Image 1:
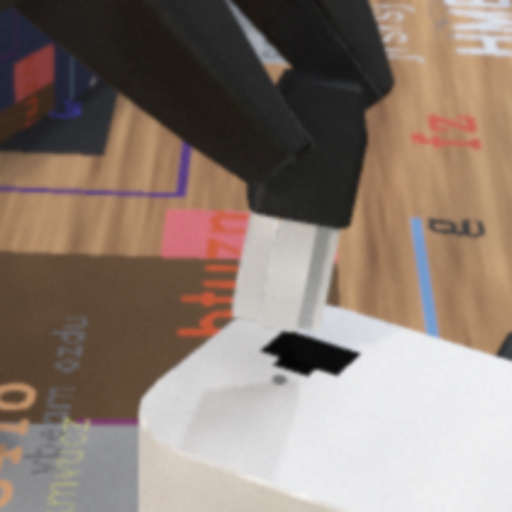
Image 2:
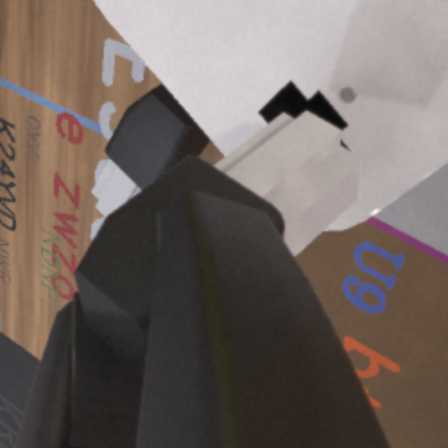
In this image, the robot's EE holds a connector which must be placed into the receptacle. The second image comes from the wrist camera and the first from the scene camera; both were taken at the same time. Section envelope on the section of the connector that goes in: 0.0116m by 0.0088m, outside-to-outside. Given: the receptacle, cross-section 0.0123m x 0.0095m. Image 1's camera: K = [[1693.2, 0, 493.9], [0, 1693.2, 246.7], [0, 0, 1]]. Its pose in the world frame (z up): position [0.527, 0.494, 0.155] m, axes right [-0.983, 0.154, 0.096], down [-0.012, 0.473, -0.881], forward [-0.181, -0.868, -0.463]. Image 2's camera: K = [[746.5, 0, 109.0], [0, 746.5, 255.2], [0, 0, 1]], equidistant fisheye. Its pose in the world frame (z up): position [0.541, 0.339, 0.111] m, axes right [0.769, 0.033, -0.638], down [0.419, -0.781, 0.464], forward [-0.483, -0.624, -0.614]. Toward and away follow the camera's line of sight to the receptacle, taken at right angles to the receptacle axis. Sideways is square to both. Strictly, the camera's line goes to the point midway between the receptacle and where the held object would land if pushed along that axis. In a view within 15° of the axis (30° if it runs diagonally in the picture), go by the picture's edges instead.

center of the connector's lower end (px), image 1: [275, 318]
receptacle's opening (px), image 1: [310, 352]
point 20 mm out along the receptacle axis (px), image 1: [317, 223]
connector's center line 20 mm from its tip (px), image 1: [304, 175]
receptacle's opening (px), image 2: [304, 132]
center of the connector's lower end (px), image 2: [321, 155]
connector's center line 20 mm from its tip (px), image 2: [204, 252]
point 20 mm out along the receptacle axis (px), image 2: [221, 196]
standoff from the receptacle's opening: 6.3 mm
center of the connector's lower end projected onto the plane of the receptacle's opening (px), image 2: [343, 136]
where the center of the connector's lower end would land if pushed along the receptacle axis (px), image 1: [273, 358]
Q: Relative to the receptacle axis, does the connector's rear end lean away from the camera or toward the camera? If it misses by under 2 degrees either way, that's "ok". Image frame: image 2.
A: away
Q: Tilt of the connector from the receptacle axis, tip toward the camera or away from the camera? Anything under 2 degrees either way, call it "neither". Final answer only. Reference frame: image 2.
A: toward
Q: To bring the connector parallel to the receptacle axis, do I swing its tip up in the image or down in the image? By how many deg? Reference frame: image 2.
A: 0 degrees
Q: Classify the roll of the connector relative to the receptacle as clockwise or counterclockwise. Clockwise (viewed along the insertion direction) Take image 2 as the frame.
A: counterclockwise
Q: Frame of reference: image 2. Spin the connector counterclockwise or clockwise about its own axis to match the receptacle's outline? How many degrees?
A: 31 degrees clockwise
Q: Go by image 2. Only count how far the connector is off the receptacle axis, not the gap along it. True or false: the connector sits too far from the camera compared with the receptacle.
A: False
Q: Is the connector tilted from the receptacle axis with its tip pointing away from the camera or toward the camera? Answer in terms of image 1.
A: toward
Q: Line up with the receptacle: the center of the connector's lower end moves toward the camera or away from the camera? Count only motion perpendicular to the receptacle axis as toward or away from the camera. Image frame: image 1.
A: away
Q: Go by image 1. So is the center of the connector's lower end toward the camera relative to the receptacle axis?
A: yes
